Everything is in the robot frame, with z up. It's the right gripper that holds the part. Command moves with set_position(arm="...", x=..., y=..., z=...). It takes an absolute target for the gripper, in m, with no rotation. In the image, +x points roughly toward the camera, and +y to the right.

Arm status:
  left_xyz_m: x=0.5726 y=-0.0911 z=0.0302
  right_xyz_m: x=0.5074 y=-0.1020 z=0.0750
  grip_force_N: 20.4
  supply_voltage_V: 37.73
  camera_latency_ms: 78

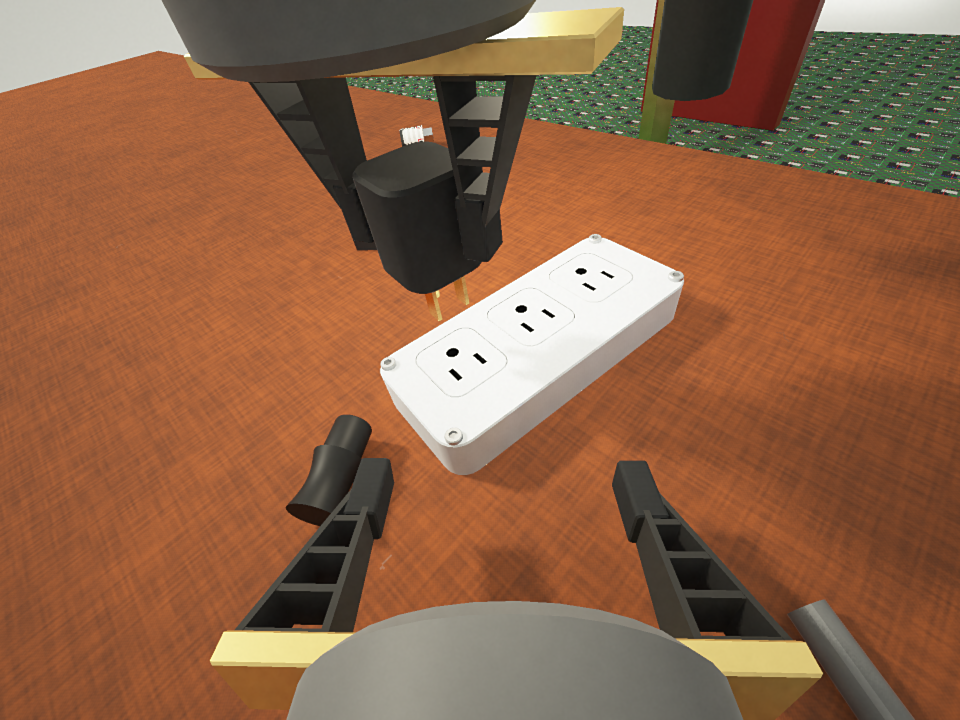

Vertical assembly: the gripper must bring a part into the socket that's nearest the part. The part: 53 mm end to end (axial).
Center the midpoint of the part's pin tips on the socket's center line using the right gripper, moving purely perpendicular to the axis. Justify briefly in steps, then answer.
Now at x=0.5074 y=-0.1020 z=0.0750
Move by x=0.0078 y=0.0023 z=0.0000
x: 0.5074 + 0.0078 = 0.5152
y: -0.1020 + 0.0023 = -0.0997
z: 0.0750 + 0.0000 = 0.0750
=> set_position(arm="right", x=0.5152, y=-0.0997, z=0.0750)
